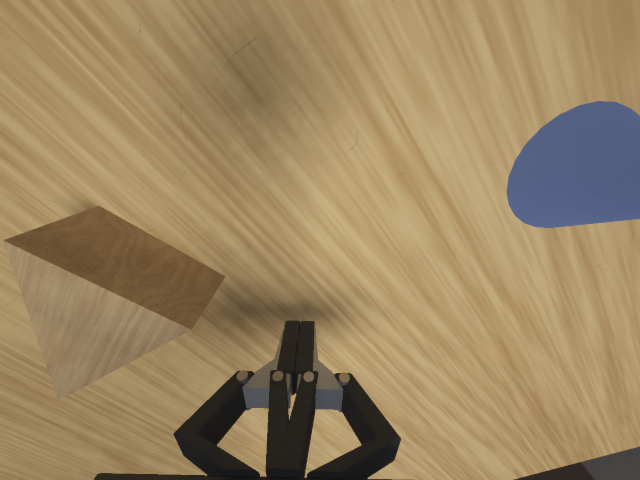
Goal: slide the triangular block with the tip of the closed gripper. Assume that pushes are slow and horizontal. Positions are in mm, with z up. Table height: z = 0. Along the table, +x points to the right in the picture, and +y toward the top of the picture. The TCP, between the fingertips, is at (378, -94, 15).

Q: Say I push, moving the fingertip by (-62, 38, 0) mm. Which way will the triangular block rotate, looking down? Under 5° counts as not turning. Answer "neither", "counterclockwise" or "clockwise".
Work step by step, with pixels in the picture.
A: The push goes from (300, 331) to (174, 275).
In the picture, it goes mostly left.
The center of mass is at (121, 303). Projected to the push's height, it's at (128, 297).
The push's line passes above the center of mass.
Pushing left, above the center of mass, turns it counterclockwise.
Answer: counterclockwise

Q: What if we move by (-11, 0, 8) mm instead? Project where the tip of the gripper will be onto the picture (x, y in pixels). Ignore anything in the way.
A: (278, 343)

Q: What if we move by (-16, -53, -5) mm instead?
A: (280, 381)

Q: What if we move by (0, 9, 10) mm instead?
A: (298, 332)
